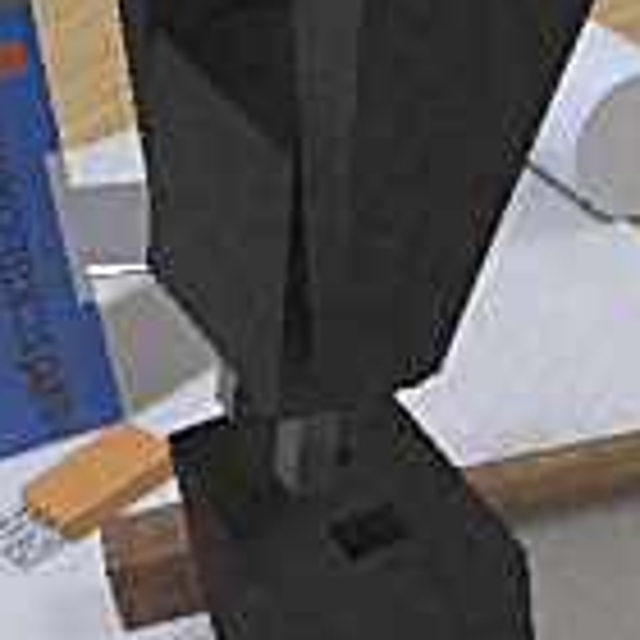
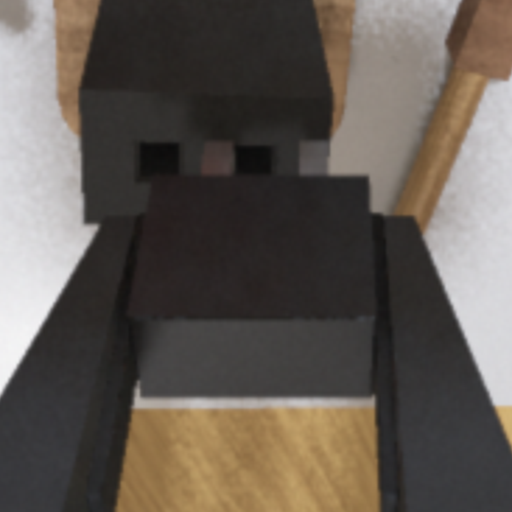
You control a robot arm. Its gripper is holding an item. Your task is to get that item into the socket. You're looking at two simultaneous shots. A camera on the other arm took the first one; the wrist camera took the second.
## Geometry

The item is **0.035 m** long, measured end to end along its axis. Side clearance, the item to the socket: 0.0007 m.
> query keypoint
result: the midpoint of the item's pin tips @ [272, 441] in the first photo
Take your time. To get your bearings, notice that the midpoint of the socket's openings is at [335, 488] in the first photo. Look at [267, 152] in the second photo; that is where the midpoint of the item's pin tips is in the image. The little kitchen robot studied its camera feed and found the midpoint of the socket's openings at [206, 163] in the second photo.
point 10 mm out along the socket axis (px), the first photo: [319, 391]
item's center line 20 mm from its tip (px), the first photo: [285, 239]
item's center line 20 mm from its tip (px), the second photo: [260, 262]
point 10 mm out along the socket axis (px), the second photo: [205, 204]
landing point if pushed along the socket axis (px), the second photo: [266, 148]
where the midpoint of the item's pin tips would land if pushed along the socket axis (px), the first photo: [274, 452]
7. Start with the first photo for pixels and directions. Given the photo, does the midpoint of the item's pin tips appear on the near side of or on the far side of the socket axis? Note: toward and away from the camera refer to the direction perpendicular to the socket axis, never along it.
far side
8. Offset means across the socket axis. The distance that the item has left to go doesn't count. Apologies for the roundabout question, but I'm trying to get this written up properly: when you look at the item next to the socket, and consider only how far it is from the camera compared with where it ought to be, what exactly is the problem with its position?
It's too far from the camera
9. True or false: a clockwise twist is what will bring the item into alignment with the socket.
True
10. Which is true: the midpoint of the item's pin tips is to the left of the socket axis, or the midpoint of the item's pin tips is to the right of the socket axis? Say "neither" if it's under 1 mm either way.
left
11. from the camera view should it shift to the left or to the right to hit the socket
to the right
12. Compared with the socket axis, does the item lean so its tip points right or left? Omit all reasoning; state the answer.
left
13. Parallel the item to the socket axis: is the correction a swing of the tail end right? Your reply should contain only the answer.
no
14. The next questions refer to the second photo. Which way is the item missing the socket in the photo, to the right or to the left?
It's missing it to the right.
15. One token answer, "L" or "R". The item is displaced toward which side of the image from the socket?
R
